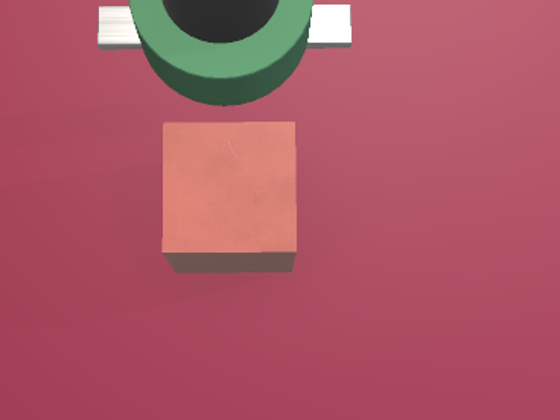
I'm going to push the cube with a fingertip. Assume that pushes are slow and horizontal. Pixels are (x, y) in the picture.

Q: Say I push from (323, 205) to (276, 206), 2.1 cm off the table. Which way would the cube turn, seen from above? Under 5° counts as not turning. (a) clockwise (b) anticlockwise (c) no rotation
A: c
